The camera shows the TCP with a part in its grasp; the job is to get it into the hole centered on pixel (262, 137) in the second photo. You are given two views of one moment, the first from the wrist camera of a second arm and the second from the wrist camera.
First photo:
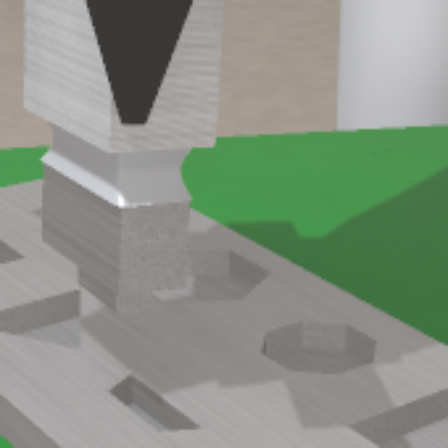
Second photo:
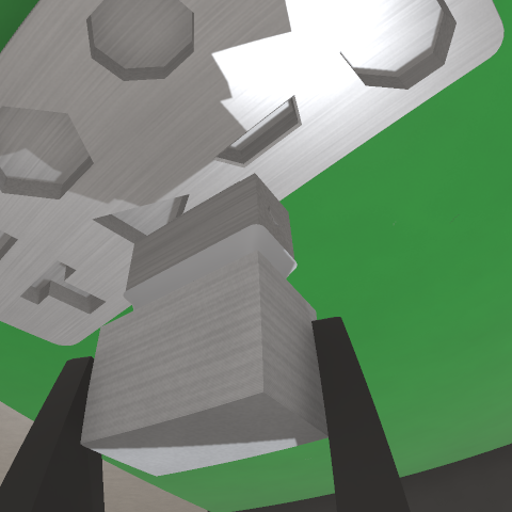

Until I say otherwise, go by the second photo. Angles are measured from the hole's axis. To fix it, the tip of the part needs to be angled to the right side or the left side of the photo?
It needs to be angled to the left side.
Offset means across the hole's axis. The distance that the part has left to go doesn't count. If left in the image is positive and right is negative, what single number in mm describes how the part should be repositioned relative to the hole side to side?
-19 mm
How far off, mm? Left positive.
19 mm
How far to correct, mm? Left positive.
-19 mm
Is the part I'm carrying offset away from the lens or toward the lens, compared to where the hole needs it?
It's offset away from the lens.
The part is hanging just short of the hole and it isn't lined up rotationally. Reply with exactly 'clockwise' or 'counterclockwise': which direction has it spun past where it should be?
clockwise
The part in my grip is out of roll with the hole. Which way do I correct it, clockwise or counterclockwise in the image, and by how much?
Counterclockwise, by 6°.
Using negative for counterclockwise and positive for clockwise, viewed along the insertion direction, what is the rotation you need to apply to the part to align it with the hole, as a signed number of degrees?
-6°
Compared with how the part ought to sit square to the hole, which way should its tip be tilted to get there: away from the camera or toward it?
Toward it
